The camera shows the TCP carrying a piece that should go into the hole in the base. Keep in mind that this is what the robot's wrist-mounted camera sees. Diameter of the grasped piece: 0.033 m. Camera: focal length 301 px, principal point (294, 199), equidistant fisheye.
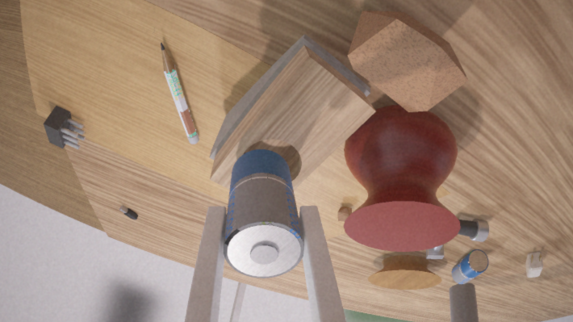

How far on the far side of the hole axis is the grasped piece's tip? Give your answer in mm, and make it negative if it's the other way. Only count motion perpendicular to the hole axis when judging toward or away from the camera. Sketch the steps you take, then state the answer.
Tip at (260, 175), hole at (271, 165)
Gap along the axis ≈ 8.2 mm
Pushed straight in, it lands at (260, 166)
Its miss has a component of 1.1 px away from the camera
Scale that way ≈ 1.36 px/mm
Offset = 1.1 / 1.36 = 0.8 mm
Answer: +0.8

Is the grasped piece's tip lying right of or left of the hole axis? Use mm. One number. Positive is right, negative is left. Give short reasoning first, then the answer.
Tip at (260, 175), hole at (271, 165)
Gap along the axis ≈ 8.2 mm
Pushed straight in, it lands at (260, 166)
Its miss has a component of 10.3 px left
Scale that way ≈ 1.71 px/mm
Offset = 10.3 / 1.71 = 6.0 mm
Answer: -6.0

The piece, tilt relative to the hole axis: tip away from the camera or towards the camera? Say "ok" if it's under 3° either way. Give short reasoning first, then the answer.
Tip at (260, 175)
50 mm back along its center line: (263, 234)
If it were straight, that would be at (260, 245)
The difference has a component of 9.9 px towards the camera
At about 1.42 px/mm, that's 9.9 / 1.42 = 7.0 mm
Its back end leans asin(7.0 / 50) = 8° that way, so its tip points away from the camera
Answer: Away

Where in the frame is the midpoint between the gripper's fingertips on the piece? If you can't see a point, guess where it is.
(263, 217)

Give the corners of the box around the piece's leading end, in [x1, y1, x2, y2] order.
[231, 148, 289, 198]

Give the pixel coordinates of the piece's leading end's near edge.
(260, 148)

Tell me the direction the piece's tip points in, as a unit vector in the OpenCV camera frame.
[-0.11, -0.58, 0.81]
